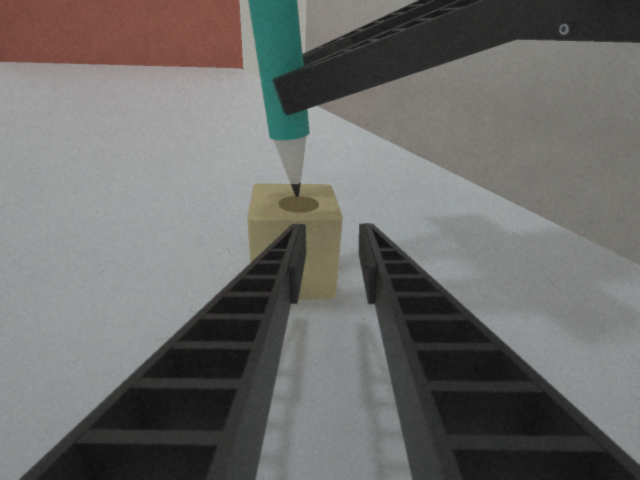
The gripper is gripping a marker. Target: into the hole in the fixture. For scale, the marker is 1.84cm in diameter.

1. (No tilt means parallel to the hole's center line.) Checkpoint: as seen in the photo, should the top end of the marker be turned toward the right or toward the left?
right

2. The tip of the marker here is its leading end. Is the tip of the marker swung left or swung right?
It's swung right.

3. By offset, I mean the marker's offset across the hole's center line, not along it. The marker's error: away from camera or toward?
Away from the camera.

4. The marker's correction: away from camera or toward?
Toward the camera.

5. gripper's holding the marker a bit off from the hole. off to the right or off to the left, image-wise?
to the left
